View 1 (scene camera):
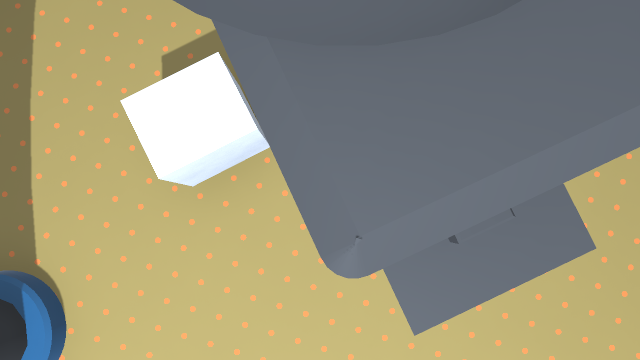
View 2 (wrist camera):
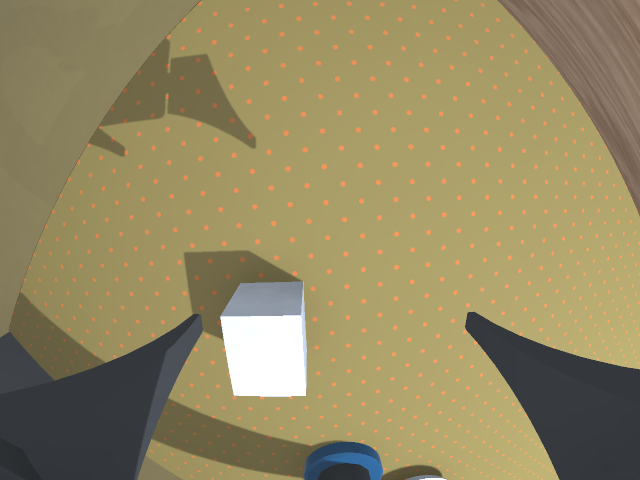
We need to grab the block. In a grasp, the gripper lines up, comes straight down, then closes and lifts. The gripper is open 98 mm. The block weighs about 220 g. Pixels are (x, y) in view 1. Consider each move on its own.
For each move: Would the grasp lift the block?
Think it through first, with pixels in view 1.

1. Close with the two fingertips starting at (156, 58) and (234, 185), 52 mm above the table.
Way in: clear.
The fingers overlap it by 17 mm from their tips.
Width at the pads: 54 mm
Once gripped, the pads press on it about 5° from head-on.
Weight: about 220 g
Center of mass: (204, 126), 1 mm horizontally from the middle of where it's gripped
The pads can hold that.
Answer: Yes.

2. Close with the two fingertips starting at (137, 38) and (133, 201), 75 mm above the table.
Way in: clear.
Between the pads: nothing. They close 6 mm short of it.
Answer: No.

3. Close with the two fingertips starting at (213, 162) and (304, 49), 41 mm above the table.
Way in: a finger hits the block at (202, 156).
Answer: No.

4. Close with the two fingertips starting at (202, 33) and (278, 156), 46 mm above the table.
Way in: clear.
The fingers overlap it by 22 mm from their tips.
Width at the pads: 53 mm
Once gripped, the pads press on it head-on.
Weight: about 220 g
Center of mass: (204, 126), 33 mm horizontally from the middle of where it's gripped
The pads can hold that.
Answer: Yes.

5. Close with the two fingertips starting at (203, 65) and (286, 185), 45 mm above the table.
Way in: clear.
The fingers overlap it by 23 mm from their tips.
Width at the pads: 56 mm
Once gripped, the pads press on it about 10° from head-on.
Weight: about 220 g
Center of mass: (204, 126), 24 mm horizontally from the middle of where it's gripped
The pads can hold that.
Answer: Yes.

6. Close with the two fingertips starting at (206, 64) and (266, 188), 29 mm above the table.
Way in: clear.
The fingers overlap it by 40 mm from their tips.
Width at the pads: 54 mm
Once gripped, the pads press on it head-on.
Weight: about 220 g
Center of mass: (204, 126), 20 mm horizontally from the middle of where it's gripped
The pads can hold that.
Answer: Yes.

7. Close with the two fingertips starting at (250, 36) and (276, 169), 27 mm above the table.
Way in: clear.
The fingers overlap it by 42 mm from their tips.
They meet a corner or a slope.
That's too steep for friction to hold.
Answer: No.

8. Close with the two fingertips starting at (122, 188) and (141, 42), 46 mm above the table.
Way in: clear.
The fingers overlap it by 22 mm from their tips.
They meet a corner or a slope.
That's too steep for friction to hold.
Answer: No.
